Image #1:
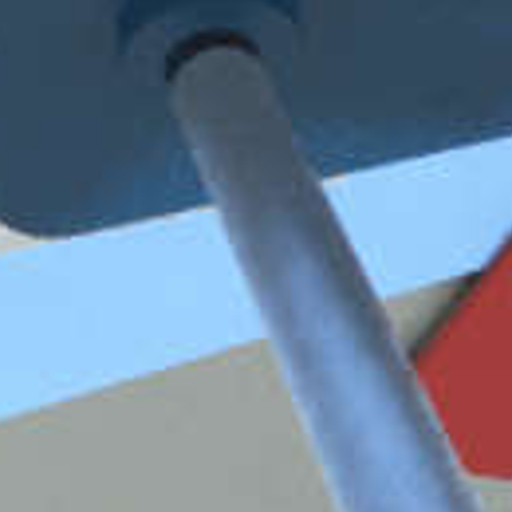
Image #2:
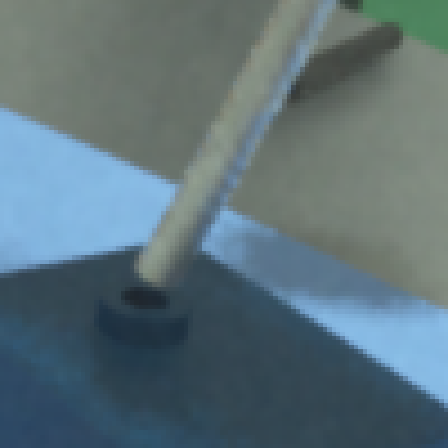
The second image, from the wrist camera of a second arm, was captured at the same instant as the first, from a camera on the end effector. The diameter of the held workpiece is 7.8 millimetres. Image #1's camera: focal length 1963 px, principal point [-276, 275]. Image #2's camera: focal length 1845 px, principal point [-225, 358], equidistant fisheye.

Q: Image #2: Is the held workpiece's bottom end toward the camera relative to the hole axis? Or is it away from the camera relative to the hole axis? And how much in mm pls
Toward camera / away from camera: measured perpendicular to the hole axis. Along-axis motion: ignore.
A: 0.5 mm away
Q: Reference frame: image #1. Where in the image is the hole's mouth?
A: [212, 64]
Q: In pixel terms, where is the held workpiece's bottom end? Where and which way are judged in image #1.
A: [218, 89]
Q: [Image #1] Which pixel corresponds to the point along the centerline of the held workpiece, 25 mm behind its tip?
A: [292, 251]
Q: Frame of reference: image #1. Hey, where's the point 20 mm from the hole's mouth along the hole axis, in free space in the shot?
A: [236, 249]
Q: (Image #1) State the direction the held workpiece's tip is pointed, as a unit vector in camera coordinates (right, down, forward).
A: [0.00, -0.55, 0.84]
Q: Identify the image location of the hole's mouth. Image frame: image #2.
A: [145, 298]
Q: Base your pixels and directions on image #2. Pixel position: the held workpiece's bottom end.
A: [156, 275]
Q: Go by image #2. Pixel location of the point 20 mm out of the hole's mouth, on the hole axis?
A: [163, 183]
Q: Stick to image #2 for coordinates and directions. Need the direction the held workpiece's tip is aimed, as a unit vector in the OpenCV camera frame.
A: [-0.38, 0.80, 0.46]
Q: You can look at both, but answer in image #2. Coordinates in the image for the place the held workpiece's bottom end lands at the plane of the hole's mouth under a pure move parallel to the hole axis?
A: [153, 298]
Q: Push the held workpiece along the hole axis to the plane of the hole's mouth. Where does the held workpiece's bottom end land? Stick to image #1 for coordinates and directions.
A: [214, 53]
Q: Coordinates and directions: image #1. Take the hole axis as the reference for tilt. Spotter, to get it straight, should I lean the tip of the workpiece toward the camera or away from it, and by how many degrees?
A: Toward the camera, 18°
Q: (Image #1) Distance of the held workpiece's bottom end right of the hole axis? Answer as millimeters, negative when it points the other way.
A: +0.3
